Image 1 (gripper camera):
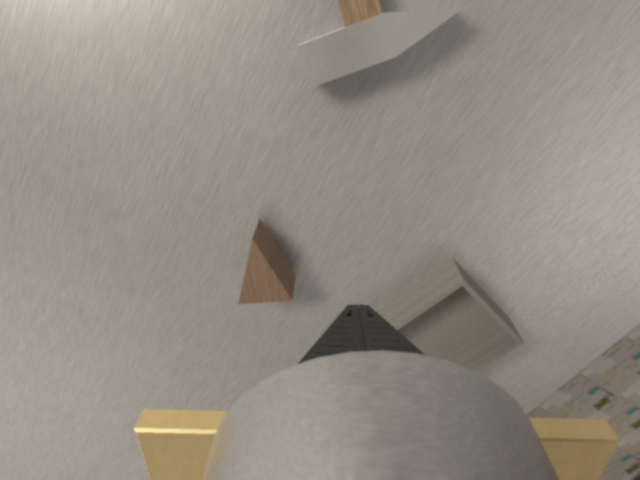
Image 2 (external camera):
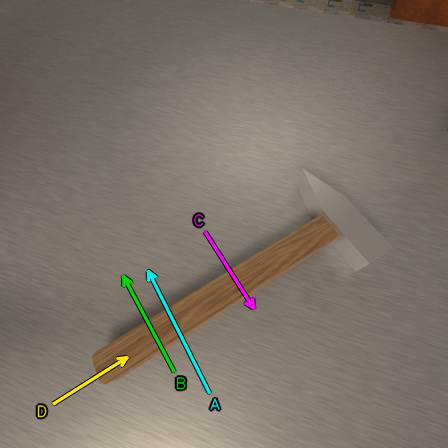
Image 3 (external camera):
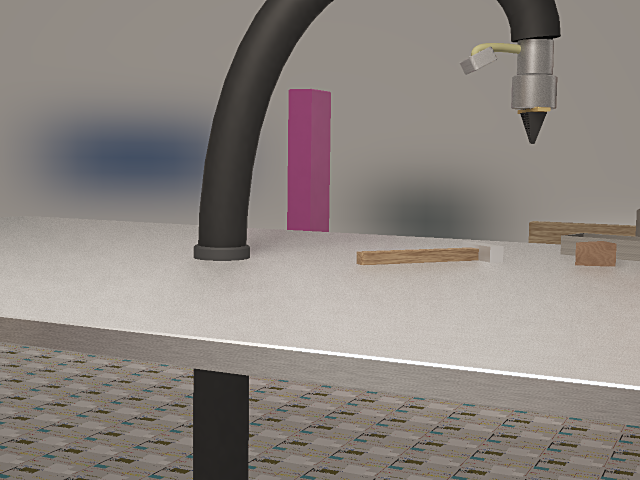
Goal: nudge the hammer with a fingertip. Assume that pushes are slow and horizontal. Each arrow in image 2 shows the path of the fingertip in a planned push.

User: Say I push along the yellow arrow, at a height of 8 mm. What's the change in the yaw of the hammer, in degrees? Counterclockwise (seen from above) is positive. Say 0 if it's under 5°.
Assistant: 0
